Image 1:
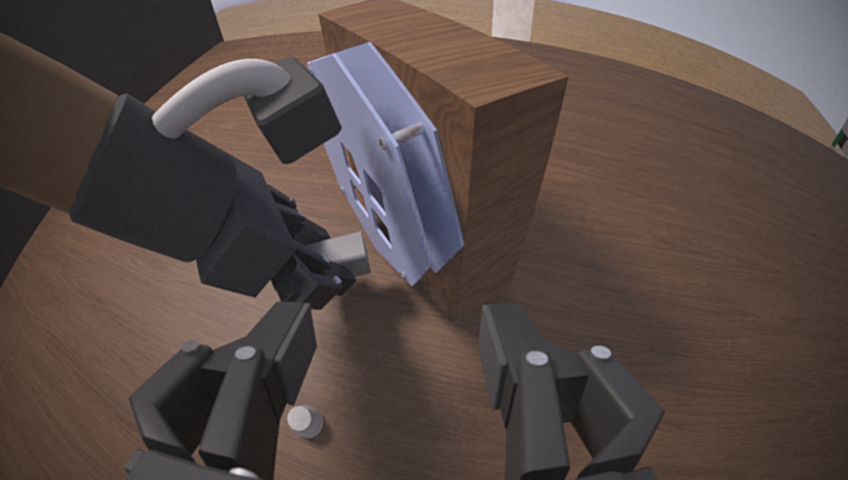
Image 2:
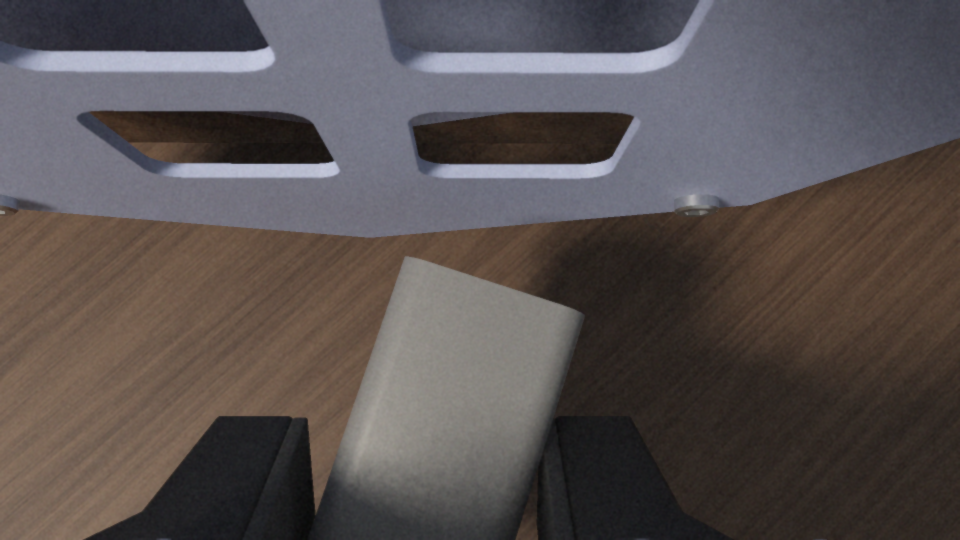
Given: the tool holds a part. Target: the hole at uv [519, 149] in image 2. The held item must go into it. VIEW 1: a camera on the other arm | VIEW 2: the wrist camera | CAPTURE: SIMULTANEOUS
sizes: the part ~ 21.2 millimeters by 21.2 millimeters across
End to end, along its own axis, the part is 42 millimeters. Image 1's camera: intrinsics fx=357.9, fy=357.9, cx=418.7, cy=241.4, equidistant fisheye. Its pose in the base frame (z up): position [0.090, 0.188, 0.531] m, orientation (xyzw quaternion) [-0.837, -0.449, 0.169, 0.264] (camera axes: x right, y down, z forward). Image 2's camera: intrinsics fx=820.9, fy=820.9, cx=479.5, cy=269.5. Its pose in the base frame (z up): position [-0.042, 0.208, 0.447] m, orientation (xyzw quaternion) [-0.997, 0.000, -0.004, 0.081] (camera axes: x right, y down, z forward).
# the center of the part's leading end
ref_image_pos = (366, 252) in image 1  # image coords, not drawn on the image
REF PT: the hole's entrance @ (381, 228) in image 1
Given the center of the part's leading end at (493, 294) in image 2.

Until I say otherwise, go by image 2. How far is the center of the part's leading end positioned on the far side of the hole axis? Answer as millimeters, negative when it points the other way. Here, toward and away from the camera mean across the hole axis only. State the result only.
+18
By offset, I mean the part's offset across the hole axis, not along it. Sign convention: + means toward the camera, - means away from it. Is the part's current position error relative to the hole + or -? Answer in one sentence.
The error is -.
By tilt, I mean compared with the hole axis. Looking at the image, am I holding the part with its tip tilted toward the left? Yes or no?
No
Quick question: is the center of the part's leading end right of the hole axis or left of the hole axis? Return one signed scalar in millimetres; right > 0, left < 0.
-3
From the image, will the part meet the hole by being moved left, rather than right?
No
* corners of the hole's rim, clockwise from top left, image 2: (404, 111), (647, 112), (608, 178), (420, 177)
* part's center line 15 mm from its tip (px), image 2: (454, 414)
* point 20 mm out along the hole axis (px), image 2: (521, 346)
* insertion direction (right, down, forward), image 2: [0.00, -0.99, 0.16]
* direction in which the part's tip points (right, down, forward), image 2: [0.31, -0.94, 0.14]
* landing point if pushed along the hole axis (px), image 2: (493, 193)
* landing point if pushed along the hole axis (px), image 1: (383, 243)
